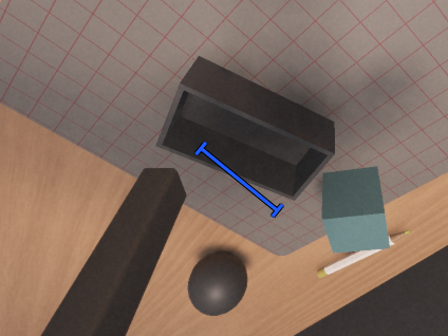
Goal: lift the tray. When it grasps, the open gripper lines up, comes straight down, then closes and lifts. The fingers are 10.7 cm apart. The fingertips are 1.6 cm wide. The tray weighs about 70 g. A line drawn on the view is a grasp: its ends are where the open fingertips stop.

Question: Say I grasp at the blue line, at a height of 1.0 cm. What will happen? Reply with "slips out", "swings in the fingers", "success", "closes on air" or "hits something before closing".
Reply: closes on air
